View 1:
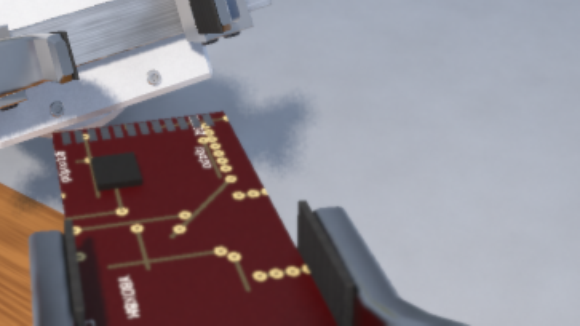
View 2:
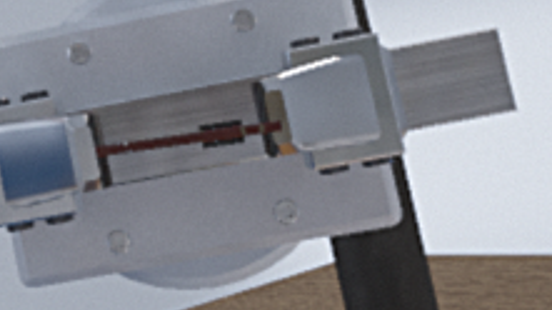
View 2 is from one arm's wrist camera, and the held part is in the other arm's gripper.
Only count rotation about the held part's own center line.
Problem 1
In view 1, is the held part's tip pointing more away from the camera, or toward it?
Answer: away

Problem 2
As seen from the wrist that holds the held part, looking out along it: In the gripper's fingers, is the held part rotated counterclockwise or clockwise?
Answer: counterclockwise

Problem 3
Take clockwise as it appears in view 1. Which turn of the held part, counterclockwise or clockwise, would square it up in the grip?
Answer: clockwise

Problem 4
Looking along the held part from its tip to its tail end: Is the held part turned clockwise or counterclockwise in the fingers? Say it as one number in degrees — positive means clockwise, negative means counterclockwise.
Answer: 3
